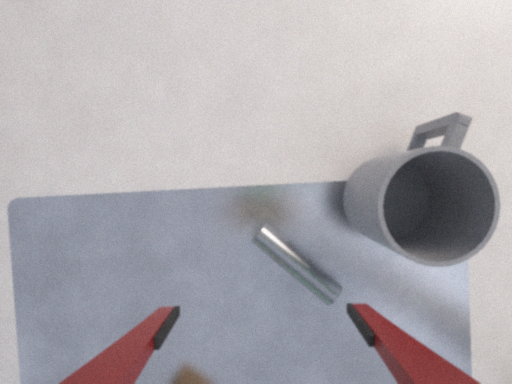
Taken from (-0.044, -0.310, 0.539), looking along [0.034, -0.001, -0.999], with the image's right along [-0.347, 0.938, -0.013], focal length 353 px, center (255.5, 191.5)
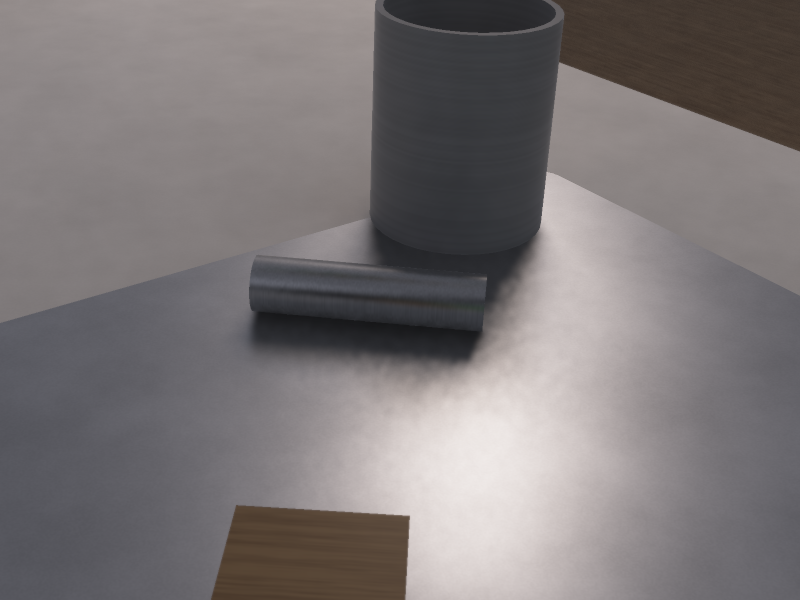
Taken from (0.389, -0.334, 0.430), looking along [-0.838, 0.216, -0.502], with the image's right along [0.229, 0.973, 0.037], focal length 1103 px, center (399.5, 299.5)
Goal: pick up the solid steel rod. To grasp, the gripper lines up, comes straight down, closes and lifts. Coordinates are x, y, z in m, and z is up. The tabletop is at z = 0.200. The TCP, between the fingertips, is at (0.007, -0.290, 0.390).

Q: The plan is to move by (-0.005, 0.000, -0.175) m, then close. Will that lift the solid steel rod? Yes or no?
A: No
